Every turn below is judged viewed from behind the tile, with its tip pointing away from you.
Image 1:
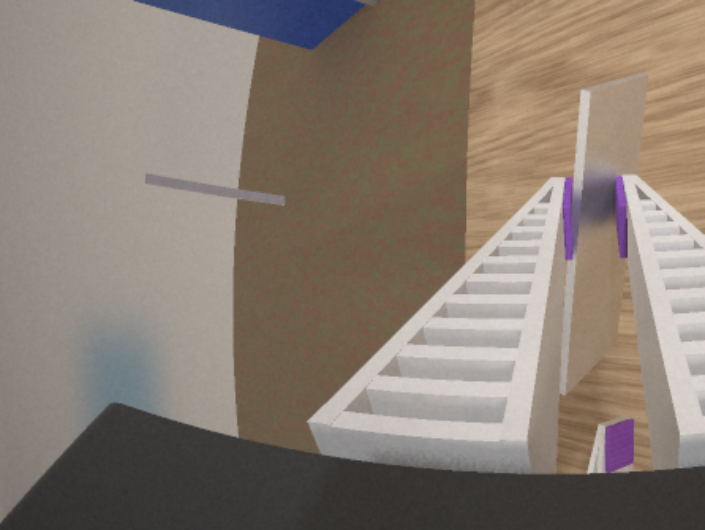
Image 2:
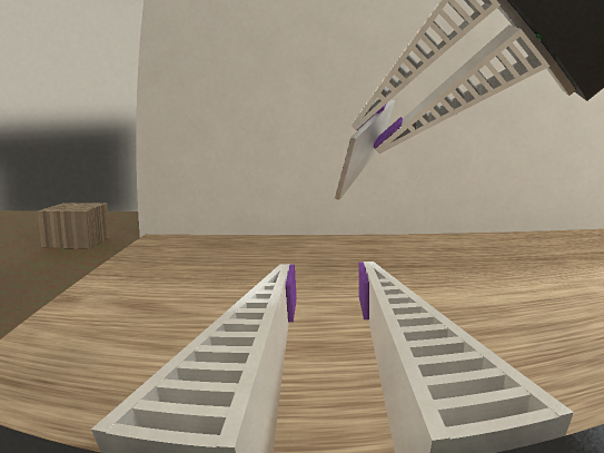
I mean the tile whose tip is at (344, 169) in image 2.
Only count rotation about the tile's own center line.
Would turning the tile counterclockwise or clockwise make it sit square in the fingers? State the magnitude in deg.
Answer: Counterclockwise, 31 deg

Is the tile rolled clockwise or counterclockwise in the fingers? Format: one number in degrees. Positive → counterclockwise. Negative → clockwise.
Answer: -31
